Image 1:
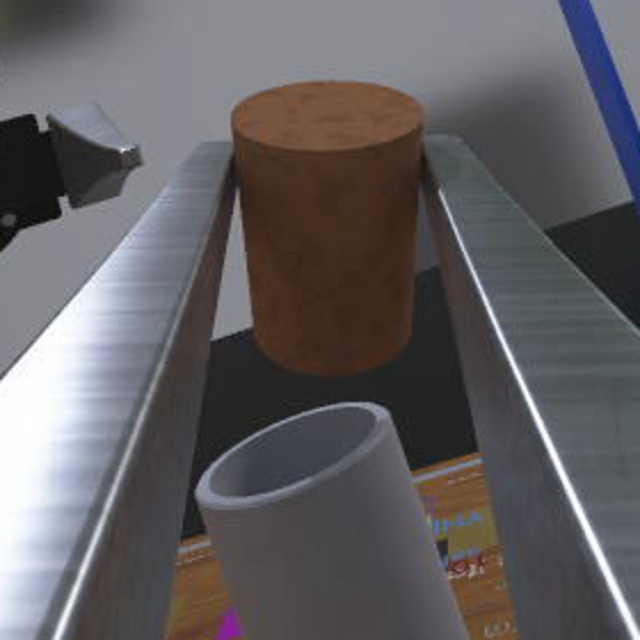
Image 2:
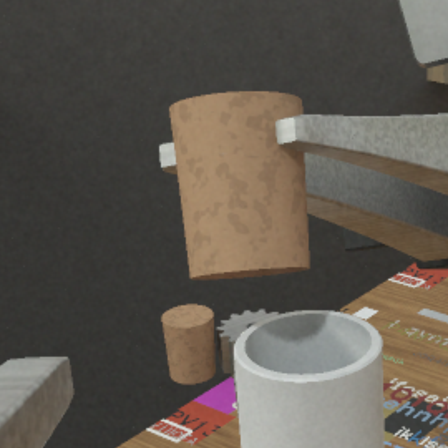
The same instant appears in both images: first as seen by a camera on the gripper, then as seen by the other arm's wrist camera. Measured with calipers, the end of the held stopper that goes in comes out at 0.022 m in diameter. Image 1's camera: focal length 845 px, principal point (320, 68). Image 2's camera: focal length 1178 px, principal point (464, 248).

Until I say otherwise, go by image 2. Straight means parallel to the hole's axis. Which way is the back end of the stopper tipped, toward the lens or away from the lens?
Away from the lens
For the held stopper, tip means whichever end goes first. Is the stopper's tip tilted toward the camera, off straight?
Yes.
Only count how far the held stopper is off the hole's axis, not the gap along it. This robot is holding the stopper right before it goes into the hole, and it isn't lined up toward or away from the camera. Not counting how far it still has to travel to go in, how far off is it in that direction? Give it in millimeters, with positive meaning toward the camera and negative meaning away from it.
-3.8 mm
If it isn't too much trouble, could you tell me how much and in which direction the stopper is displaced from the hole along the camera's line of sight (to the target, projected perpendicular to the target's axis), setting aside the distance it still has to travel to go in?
3.8 mm away from the camera
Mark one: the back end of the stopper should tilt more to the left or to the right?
right
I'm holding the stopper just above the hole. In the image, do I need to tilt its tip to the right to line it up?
No
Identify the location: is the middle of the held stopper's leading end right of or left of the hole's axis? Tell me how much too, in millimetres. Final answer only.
9.4 mm left
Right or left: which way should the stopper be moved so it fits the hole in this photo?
right
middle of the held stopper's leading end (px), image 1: (332, 324)
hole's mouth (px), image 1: (292, 448)
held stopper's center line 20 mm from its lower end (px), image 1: (328, 187)
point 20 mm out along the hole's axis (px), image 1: (241, 299)
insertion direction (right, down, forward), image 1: [0.34, 0.94, -0.07]
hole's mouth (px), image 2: (308, 342)
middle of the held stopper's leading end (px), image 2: (250, 273)
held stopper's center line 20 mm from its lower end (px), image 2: (241, 161)
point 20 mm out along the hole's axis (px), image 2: (303, 240)
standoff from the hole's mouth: 12.6 mm
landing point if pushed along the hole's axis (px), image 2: (254, 336)
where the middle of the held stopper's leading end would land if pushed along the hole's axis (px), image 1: (364, 416)
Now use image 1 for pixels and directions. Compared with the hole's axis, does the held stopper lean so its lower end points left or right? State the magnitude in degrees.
14° left
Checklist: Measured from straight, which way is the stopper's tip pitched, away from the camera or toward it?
The tip is pitched 25° away from the camera.
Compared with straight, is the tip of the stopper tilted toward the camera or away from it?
The tip is tilted 25° away from the camera.
